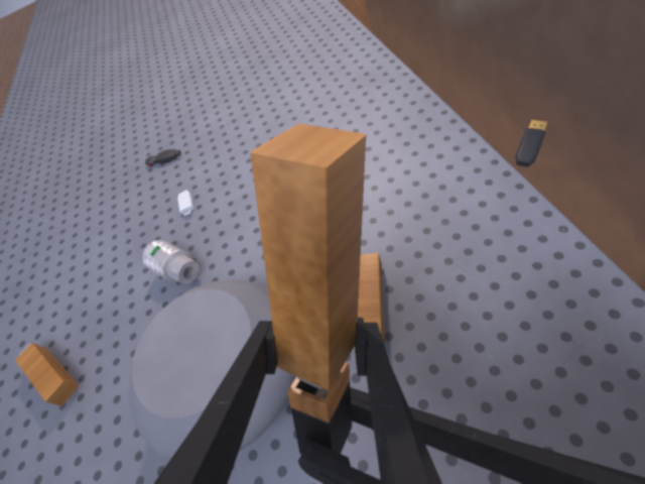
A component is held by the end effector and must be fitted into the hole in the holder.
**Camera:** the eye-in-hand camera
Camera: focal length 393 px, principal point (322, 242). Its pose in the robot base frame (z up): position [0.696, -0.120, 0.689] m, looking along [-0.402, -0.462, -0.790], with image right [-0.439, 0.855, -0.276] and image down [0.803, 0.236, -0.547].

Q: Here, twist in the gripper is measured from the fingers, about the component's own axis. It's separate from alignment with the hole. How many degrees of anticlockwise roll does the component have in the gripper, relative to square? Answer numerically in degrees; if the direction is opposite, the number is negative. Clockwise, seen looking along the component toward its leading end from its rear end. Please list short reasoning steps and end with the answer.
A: Across its leading end, its midline runs from (307, 365) to (330, 375)
Square in the fingers, that would run from (305, 370) to (331, 370)
So it's rolled about 26° clockwise
Final answer: -26
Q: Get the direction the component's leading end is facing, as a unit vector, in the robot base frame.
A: [0.42, -0.06, -0.91]
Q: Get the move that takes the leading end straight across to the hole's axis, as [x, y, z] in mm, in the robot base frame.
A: [0.2, 0.0, 0.1]
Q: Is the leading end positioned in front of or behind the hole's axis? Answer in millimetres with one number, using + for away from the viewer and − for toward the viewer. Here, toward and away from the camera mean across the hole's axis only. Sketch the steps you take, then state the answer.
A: Leading end at (318, 370), hole at (319, 376)
Gap along the axis ≈ 2.4 mm
Pushed straight in, it lands at (319, 375)
Its miss has a component of 0.4 px away from the viewer
Scale that way ≈ 2.81 px/mm
Offset = 0.4 / 2.81 = 0.1 mm
Final answer: 0.1
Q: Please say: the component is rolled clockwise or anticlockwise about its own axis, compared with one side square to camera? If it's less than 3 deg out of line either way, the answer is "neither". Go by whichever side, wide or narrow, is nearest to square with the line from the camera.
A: clockwise
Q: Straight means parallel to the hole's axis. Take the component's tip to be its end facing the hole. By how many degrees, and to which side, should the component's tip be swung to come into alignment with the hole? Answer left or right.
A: 3 degrees, right
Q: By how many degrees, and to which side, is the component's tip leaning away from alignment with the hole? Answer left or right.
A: 3 degrees, left
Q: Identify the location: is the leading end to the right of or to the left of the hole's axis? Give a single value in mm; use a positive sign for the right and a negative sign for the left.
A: 0.1
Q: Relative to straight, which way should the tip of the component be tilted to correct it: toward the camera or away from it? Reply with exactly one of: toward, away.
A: toward
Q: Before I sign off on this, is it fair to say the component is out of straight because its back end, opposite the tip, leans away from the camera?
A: No
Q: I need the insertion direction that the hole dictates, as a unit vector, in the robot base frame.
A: [0.41, 0.00, -0.91]
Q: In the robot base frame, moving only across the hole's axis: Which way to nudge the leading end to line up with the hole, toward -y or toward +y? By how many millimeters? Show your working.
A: Move to the right ≈ -0.1 mm, along [-0.55, 0.80, -0.25]
Move away from the viewer ≈ -0.2 mm, along [-0.73, -0.60, -0.33]
y: -0.1 × 0.8 + -0.2 × -0.6 = 0.0 mm
Final answer: 0.0 mm
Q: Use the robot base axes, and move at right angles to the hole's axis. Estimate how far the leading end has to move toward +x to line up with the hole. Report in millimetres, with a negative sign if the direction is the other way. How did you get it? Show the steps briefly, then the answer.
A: Move to the right ≈ -0.1 mm, along [-0.55, 0.80, -0.25]
Move away from the viewer ≈ -0.2 mm, along [-0.73, -0.60, -0.33]
x: -0.1 × -0.55 + -0.2 × -0.73 = 0.2 mm
Final answer: 0.2
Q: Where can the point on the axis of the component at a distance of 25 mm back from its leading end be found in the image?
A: (316, 309)
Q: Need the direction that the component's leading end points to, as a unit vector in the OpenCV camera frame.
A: [0.02, 0.82, 0.57]
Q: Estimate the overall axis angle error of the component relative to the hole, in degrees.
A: 3
